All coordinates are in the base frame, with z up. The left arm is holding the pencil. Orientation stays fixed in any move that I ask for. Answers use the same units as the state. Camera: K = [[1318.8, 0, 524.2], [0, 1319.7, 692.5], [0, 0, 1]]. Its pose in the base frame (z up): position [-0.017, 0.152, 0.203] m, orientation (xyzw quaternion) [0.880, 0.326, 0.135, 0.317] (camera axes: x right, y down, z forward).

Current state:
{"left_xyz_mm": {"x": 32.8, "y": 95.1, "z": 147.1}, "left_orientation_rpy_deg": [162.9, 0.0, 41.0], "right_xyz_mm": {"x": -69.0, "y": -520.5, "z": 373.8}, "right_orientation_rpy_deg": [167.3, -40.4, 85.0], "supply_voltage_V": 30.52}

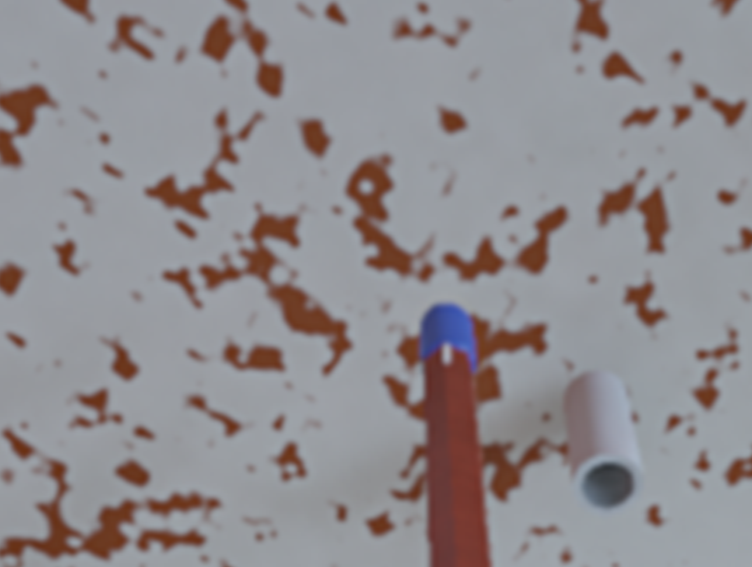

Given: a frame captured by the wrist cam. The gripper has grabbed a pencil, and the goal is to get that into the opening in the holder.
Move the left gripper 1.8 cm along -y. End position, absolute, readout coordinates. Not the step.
{"x": 32.8, "y": 77.1, "z": 147.1}
